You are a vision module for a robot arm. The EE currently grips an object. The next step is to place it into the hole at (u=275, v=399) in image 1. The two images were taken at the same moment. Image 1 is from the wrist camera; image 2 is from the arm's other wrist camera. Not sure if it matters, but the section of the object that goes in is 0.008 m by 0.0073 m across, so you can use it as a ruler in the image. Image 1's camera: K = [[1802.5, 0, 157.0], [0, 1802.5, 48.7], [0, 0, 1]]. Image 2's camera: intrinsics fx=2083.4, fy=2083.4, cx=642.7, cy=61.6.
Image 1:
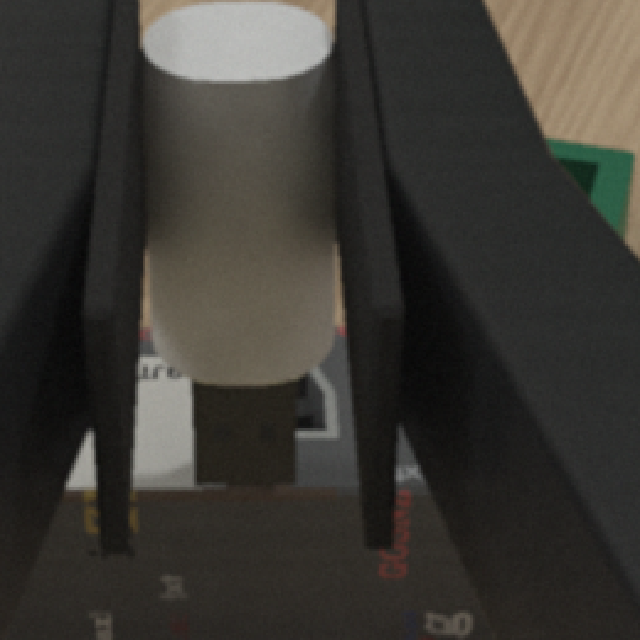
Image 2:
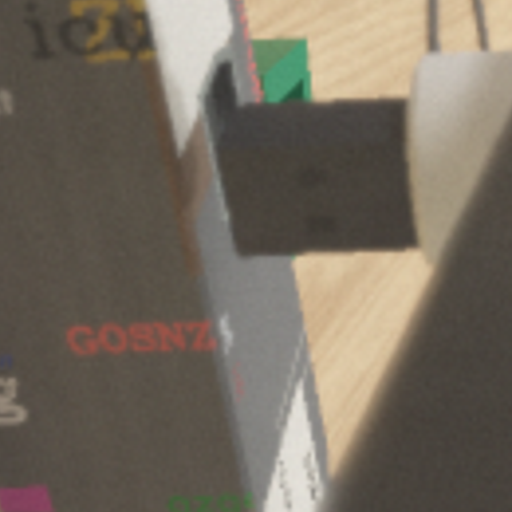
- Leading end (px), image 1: [245, 454]
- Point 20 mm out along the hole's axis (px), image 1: [274, 210]
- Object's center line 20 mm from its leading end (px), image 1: [241, 255]
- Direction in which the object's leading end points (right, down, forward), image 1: [0.04, 0.86, 0.51]
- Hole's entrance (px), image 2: [225, 124]
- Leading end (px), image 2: [236, 171]
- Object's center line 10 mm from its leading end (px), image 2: [393, 165]
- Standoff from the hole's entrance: 3.2 mm
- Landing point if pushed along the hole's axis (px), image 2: [185, 173]
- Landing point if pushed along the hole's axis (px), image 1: [245, 484]
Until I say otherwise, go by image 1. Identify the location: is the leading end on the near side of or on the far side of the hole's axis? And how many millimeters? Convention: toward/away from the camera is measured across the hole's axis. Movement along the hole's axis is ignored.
10.2 mm to the near side
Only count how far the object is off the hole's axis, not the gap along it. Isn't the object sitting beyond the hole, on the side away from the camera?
No
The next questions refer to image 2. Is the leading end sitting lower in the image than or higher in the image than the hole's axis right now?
Lower
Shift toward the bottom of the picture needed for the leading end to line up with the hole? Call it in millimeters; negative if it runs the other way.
-3.1
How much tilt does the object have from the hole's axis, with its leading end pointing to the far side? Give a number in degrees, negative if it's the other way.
0
